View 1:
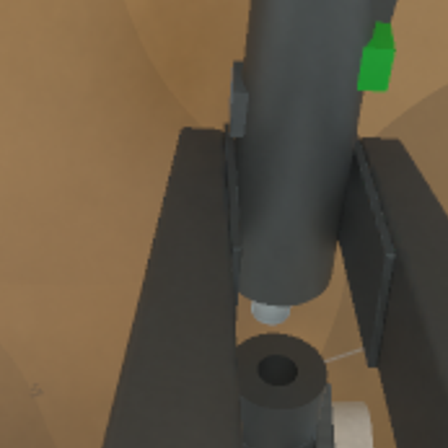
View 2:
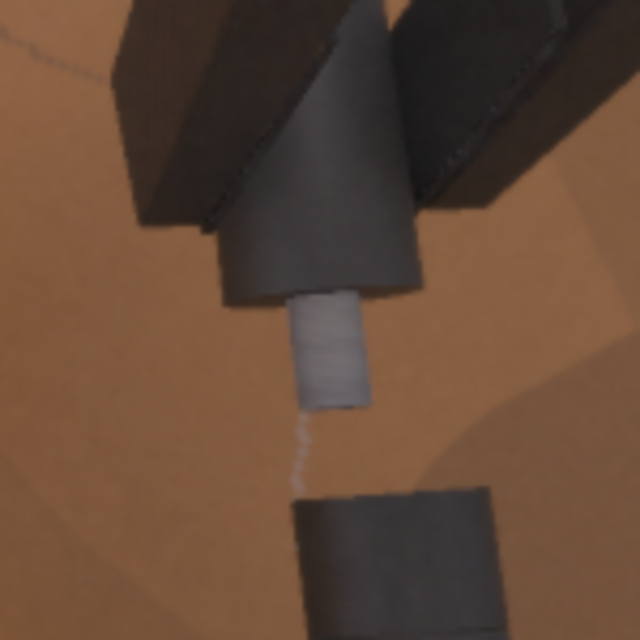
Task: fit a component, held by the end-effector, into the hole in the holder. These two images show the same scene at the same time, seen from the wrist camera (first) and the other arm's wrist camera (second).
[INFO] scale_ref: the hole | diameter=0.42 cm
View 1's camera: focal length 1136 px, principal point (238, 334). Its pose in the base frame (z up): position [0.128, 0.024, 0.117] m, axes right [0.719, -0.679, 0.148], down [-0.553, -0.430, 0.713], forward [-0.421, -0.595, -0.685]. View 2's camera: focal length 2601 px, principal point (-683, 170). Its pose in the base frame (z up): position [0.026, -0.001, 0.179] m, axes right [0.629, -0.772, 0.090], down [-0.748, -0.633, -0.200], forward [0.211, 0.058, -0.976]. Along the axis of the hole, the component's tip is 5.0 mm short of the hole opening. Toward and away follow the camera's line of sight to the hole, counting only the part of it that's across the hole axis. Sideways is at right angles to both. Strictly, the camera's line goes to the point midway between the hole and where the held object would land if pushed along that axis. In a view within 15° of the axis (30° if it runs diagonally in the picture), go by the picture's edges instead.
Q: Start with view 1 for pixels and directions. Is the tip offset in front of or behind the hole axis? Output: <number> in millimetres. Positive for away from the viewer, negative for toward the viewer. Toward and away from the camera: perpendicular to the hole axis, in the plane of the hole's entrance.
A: 3.4
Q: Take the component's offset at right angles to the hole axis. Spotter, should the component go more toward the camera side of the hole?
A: Yes
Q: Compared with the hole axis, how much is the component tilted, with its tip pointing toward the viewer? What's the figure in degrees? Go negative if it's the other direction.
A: 1
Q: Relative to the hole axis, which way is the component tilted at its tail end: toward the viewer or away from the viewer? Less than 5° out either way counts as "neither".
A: neither
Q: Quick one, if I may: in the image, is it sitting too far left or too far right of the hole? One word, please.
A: left
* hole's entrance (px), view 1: (277, 370)
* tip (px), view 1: (270, 311)
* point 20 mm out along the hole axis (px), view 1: (297, 226)
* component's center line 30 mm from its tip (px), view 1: (306, 59)
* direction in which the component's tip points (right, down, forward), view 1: [-0.08, 0.67, 0.73]
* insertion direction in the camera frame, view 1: [-0.06, 0.67, 0.74]
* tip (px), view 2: (335, 408)
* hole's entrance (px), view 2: (389, 493)
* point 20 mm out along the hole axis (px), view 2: (342, 136)
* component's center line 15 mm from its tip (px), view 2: (304, 148)
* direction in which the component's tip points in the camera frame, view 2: [0.05, 0.99, -0.16]
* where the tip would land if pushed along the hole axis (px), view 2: (346, 496)
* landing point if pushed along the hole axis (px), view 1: (266, 343)
